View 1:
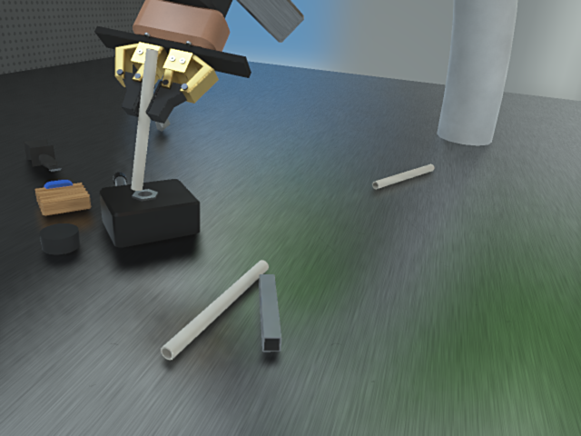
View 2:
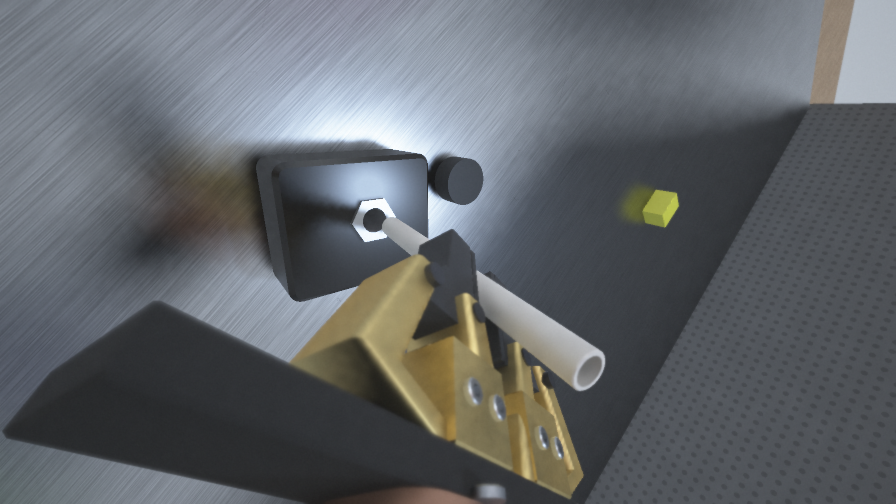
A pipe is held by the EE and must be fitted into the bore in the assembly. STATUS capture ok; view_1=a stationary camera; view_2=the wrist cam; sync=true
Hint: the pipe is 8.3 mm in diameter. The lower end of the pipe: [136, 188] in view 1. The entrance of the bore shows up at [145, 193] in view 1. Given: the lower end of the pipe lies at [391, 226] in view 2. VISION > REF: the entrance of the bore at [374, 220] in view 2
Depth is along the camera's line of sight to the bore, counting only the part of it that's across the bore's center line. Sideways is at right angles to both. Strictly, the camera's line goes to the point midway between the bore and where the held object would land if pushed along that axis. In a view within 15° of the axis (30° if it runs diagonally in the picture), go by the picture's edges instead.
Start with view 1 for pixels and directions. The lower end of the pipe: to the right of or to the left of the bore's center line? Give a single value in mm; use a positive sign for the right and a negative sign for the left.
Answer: -6
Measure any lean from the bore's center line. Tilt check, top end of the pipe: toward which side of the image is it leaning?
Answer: Right
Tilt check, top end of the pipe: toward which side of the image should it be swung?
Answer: Left
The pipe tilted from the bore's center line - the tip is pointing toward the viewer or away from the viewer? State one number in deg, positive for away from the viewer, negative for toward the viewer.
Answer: -1
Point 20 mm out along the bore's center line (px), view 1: [143, 169]
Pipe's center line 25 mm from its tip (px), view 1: [140, 157]
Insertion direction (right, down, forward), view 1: [-0.07, 0.90, 0.43]
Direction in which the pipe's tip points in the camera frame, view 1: [-0.22, 0.91, 0.36]
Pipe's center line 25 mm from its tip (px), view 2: [415, 243]
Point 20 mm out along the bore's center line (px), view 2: [399, 232]
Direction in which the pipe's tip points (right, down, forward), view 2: [-0.47, -0.29, 0.83]
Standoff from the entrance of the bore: 4 mm
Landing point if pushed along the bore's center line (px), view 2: [386, 224]
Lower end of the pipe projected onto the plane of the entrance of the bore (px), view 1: [137, 193]
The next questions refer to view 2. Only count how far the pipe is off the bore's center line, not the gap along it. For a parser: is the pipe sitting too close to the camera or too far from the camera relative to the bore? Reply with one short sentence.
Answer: It is too far from the camera.
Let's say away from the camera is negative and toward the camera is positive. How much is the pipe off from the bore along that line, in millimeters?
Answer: -6 mm
